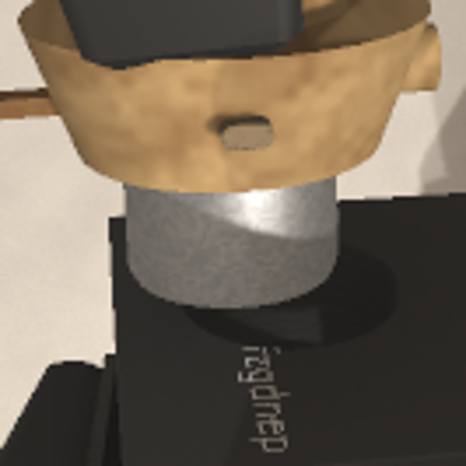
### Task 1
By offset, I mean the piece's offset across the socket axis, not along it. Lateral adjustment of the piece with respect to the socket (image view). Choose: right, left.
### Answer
Right
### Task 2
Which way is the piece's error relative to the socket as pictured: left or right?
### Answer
Left
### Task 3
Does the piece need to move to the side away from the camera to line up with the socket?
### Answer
Yes
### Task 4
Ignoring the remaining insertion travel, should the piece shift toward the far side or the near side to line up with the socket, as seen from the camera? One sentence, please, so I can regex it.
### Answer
It should shift toward the far side.
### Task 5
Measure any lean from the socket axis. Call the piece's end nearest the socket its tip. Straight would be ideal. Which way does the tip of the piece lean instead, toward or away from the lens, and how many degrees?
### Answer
Toward the lens, 5°
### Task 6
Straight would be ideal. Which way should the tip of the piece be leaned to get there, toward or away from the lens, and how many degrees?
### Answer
Away from the lens, 5°
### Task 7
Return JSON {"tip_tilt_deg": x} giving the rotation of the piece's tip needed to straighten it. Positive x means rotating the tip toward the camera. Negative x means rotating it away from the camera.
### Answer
{"tip_tilt_deg": -5}
